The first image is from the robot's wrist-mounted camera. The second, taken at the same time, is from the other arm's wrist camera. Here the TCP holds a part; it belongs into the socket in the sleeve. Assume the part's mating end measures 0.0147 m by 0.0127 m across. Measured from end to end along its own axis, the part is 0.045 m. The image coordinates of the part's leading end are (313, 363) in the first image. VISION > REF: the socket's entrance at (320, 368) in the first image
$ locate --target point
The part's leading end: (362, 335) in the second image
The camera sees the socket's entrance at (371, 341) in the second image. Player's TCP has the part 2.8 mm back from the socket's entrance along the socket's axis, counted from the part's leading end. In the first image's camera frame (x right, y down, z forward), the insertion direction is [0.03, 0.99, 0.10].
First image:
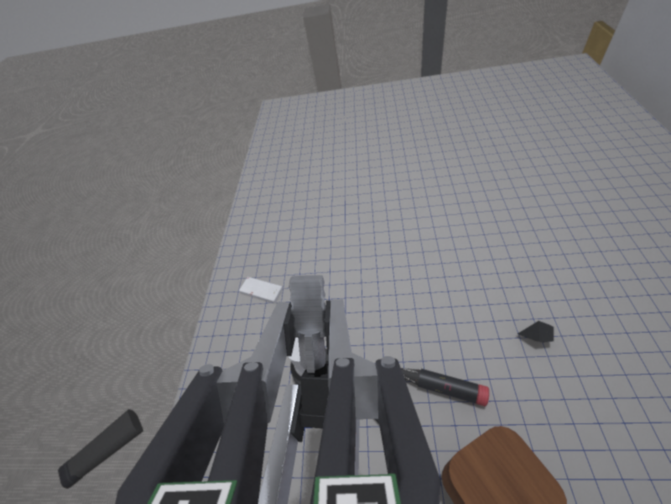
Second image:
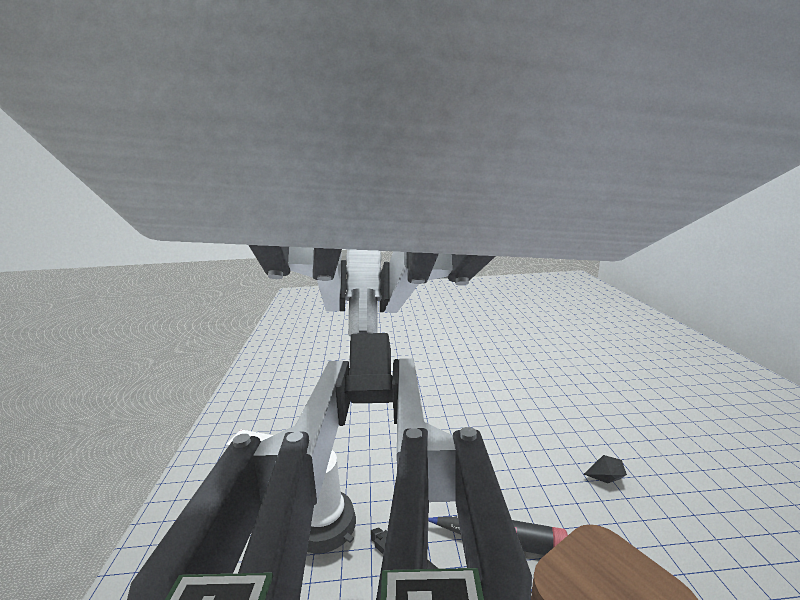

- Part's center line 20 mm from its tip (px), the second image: (363, 291)
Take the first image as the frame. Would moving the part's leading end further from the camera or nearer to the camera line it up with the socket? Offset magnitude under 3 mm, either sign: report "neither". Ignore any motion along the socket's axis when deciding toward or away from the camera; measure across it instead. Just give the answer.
neither
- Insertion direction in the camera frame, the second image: [0.02, 0.90, -0.44]
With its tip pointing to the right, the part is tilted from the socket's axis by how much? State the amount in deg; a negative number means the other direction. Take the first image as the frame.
2
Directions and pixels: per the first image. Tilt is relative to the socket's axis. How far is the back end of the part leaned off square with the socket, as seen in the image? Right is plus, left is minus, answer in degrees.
-2°
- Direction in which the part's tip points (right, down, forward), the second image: [0.01, 0.96, -0.27]
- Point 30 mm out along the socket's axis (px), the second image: (372, 280)
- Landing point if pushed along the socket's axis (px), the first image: (313, 368)
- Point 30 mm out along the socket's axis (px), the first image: (318, 309)
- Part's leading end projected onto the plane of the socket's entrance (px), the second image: (362, 341)
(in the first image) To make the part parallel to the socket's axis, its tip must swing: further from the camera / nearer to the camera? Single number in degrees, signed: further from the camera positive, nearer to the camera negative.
-10
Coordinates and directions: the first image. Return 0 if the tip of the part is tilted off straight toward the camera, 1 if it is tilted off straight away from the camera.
1
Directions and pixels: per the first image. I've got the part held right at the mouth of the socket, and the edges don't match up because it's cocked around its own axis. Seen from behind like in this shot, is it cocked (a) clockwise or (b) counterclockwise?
b
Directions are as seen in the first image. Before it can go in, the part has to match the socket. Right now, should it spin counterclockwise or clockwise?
clockwise
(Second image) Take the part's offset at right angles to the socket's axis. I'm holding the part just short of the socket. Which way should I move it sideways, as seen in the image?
Right.
